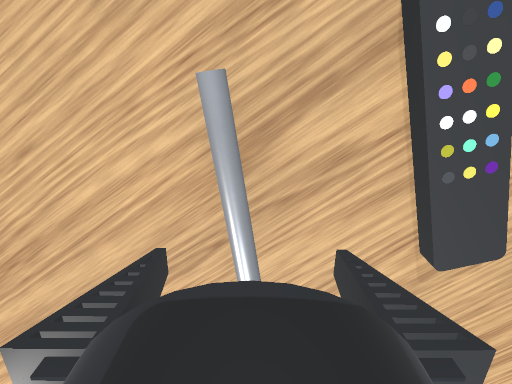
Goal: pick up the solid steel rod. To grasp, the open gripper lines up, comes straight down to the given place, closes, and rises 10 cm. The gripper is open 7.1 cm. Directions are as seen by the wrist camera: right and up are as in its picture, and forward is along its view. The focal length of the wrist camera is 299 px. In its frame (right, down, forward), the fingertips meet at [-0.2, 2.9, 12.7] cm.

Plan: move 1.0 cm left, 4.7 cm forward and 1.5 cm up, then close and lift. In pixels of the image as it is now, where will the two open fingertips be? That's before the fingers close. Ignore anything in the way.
[173, 215] and [296, 216]

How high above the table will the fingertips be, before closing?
2.2 cm

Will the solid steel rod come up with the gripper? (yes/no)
no

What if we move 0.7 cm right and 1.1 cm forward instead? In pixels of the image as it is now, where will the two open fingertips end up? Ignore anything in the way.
[190, 255] and [343, 256]

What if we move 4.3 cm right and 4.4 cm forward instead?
[265, 242] and [389, 244]

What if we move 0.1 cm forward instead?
[168, 260] and [333, 261]
